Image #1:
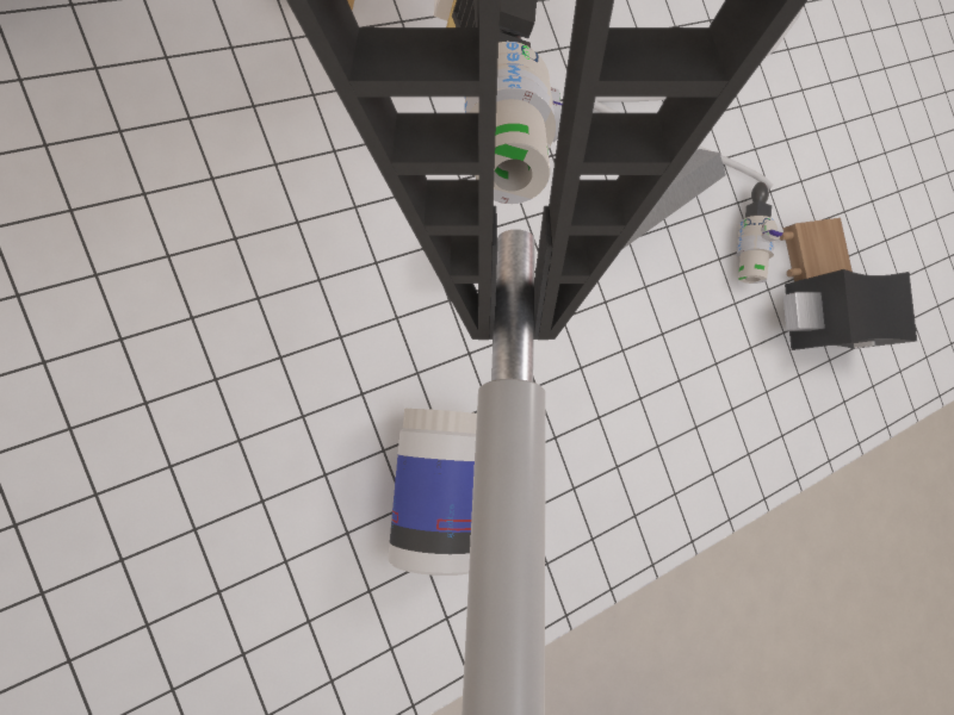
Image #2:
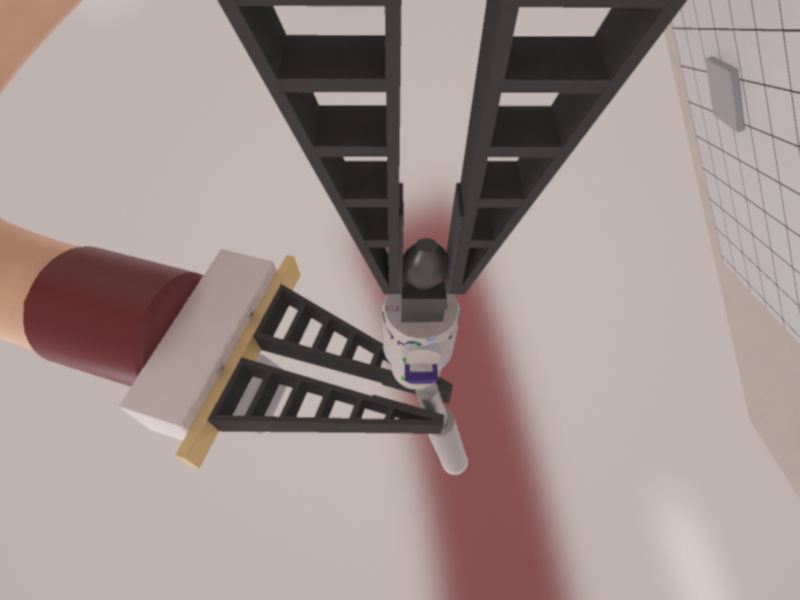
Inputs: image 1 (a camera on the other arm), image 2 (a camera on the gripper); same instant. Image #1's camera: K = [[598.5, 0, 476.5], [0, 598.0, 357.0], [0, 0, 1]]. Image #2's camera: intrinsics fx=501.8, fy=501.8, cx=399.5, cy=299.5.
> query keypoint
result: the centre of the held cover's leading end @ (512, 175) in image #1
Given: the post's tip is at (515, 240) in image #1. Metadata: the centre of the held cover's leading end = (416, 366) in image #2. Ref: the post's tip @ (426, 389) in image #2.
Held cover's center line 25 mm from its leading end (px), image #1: (509, 123)
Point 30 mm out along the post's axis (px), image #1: (518, 155)
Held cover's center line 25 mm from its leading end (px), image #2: (418, 339)
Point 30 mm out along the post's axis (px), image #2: (415, 361)
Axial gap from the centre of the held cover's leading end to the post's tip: 21.1 mm
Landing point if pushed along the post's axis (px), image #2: (423, 385)
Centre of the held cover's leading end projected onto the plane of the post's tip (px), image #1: (510, 236)
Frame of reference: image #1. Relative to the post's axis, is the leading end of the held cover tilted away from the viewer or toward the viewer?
Toward
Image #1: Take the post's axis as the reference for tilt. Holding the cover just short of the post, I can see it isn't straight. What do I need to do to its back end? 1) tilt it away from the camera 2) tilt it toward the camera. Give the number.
2
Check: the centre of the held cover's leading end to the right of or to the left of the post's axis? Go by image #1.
Left
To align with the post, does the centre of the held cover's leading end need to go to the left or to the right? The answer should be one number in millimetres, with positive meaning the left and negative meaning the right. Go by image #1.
-1.4
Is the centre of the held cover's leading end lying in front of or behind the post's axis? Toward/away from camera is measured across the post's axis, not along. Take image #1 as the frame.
In front
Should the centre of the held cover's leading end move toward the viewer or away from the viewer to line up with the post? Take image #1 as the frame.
Away
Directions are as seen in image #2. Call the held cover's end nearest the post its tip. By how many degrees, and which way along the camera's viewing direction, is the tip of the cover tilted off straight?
4° away from the camera
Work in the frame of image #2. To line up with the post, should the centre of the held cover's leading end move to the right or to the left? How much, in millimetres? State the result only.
Right, 0.5 mm
